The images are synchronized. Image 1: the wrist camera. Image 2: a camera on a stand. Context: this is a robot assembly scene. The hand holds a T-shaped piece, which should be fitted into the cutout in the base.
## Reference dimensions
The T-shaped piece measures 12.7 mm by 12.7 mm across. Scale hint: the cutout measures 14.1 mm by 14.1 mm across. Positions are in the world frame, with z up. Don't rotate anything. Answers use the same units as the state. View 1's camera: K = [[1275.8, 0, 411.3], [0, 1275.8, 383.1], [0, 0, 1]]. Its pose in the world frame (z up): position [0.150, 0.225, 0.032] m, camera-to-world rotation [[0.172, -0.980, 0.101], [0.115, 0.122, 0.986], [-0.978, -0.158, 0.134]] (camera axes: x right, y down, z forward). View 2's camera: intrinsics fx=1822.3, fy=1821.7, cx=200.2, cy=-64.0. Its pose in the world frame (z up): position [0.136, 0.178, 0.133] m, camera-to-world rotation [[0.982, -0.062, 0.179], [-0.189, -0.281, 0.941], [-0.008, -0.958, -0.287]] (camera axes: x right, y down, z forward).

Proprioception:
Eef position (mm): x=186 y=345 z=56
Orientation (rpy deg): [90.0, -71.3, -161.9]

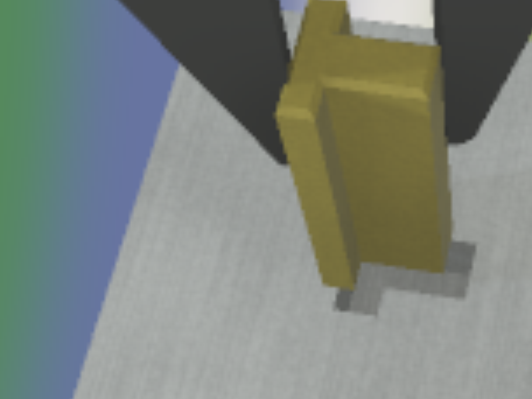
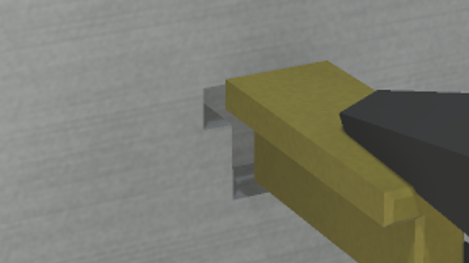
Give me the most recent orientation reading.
[90.0, -71.3, -161.9]
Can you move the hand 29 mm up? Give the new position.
x=186 y=345 z=85
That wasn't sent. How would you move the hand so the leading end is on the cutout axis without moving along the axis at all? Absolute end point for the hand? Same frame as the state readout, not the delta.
x=185 y=345 z=54
